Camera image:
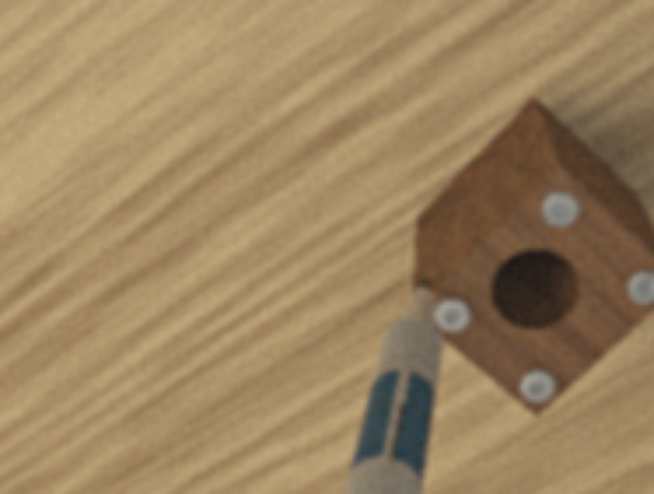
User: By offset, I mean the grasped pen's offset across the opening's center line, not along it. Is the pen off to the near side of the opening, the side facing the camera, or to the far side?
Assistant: near
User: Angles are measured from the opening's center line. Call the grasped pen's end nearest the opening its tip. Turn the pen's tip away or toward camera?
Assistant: away
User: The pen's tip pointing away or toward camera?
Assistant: toward
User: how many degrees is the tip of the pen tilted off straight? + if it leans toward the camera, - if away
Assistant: +1.7°
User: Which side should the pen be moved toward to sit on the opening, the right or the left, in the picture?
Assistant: right
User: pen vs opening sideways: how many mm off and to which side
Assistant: 20.2 mm, left
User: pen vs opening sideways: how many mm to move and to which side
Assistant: 20.2 mm, right
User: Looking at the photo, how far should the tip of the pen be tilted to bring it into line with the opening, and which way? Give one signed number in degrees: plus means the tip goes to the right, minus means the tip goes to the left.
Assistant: -4.6°
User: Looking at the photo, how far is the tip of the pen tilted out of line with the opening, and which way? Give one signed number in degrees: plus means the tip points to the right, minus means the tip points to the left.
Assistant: 4.6°
